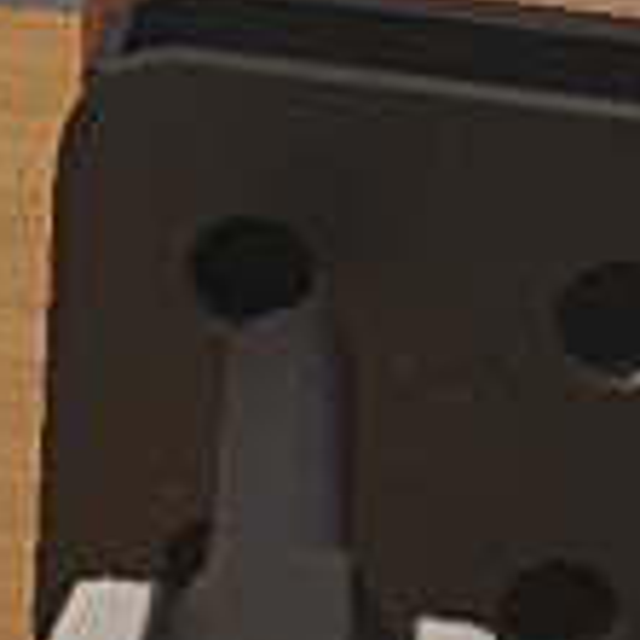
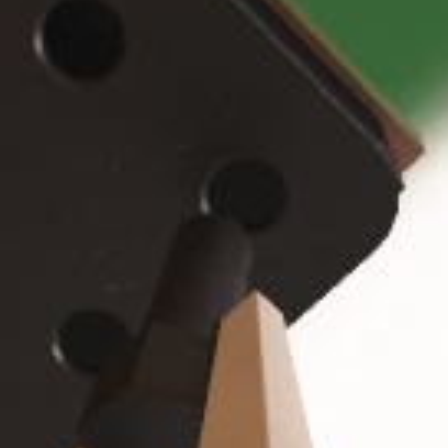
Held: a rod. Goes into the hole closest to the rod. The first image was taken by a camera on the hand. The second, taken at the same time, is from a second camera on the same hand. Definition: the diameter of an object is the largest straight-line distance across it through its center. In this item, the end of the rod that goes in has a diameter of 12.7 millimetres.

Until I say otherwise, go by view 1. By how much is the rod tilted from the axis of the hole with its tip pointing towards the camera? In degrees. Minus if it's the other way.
1.5
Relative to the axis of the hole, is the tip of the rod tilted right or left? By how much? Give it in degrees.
Left, 2.5°
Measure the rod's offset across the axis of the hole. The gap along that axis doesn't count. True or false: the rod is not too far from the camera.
False
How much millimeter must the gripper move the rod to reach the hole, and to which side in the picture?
5.5 mm to the left
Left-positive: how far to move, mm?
5.5 mm
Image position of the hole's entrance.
(252, 280)
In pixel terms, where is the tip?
(292, 366)
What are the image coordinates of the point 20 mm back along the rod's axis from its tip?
(287, 472)
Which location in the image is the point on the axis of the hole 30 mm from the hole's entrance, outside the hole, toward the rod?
(226, 417)
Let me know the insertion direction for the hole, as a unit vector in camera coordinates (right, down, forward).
[0.07, -0.56, 0.83]
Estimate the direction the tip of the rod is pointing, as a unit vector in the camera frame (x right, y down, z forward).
[0.03, -0.59, 0.81]
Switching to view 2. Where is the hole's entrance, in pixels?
(244, 198)
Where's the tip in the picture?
(211, 251)
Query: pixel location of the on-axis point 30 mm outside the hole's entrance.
(237, 269)
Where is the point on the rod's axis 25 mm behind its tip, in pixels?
(192, 320)
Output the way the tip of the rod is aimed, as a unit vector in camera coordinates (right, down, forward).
[0.10, -0.52, 0.85]
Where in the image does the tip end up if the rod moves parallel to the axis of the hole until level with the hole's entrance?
(216, 215)
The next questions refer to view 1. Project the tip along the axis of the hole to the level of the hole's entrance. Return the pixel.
(302, 296)
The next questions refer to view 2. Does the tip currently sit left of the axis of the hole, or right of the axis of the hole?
Left
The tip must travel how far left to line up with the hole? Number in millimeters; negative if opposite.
-4.3
